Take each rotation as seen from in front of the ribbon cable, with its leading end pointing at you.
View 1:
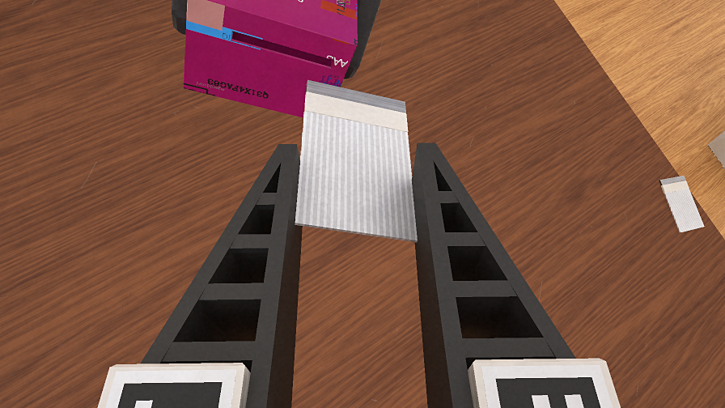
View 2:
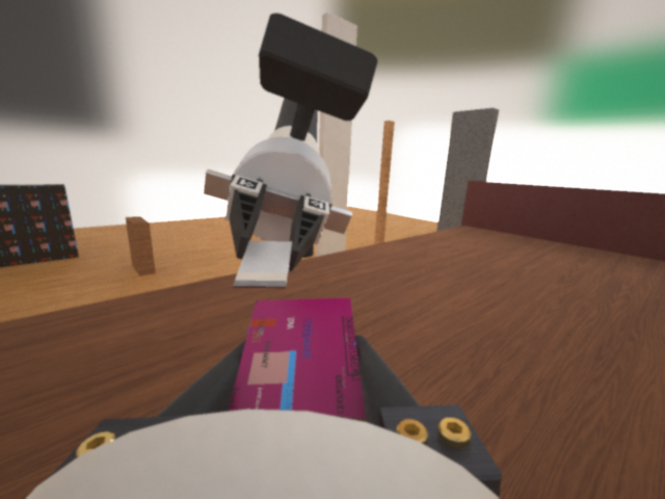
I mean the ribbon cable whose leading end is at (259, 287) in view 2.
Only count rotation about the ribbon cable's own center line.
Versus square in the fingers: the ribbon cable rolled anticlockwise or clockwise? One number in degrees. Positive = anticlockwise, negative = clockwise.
16.5
